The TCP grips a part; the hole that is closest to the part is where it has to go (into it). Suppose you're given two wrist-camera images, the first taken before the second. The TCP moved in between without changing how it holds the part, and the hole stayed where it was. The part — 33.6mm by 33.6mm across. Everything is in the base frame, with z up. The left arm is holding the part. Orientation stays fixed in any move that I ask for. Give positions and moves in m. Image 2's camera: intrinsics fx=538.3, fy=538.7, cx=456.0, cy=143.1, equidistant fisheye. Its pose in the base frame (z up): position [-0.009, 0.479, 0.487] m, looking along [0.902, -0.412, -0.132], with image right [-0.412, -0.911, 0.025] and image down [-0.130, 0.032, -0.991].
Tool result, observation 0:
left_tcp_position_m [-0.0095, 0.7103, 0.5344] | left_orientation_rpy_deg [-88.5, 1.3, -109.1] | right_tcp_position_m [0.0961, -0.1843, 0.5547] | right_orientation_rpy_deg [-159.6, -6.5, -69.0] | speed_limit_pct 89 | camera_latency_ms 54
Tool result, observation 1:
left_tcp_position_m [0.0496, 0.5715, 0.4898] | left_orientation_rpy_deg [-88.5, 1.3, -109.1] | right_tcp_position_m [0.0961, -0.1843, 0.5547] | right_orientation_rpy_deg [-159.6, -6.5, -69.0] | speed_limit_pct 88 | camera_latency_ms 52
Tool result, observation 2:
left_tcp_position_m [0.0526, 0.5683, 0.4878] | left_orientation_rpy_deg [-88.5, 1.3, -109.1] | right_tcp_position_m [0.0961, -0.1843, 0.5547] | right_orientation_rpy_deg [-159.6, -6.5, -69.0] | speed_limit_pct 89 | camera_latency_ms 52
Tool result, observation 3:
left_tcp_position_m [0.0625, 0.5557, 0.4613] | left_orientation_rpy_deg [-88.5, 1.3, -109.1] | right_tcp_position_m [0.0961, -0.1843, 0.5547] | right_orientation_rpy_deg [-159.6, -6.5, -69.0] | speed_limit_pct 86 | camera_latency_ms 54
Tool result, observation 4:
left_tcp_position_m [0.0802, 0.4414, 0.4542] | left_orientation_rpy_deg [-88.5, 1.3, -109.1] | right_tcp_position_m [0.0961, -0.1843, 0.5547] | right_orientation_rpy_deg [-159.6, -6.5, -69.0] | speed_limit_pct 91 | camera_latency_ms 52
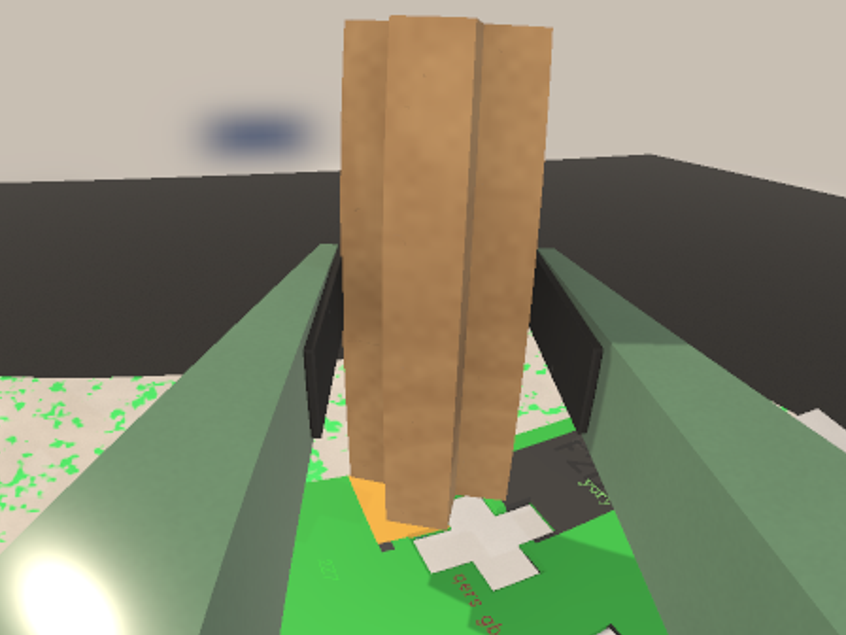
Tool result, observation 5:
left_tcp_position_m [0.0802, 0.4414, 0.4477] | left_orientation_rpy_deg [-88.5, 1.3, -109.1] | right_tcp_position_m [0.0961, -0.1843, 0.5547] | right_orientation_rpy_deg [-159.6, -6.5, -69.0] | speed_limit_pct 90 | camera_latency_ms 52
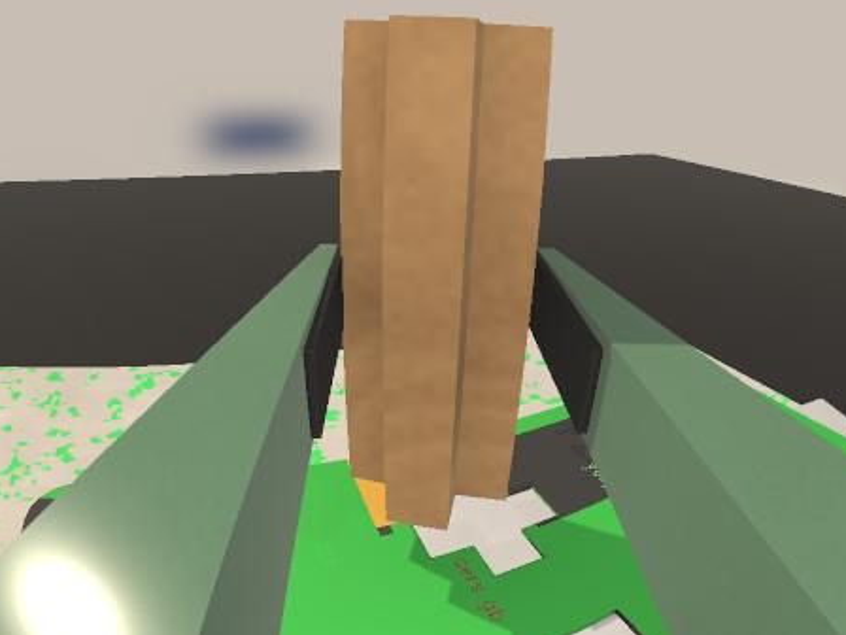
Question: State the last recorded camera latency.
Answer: 52 ms
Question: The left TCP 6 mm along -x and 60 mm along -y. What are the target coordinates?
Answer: [0.0742, 0.3814, 0.4477]
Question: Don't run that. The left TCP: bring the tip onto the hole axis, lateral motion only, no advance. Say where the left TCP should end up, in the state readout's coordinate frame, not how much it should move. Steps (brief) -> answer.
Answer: Now at [0.0802, 0.4414, 0.4477]
Move by [-0.0026, -0.0133, 0.0000]
x: 0.0802 - 0.0026 = 0.0776
y: 0.4414 - 0.0133 = 0.4281
z: 0.4477 + 0.0000 = 0.4477
=> [0.0776, 0.4281, 0.4477]
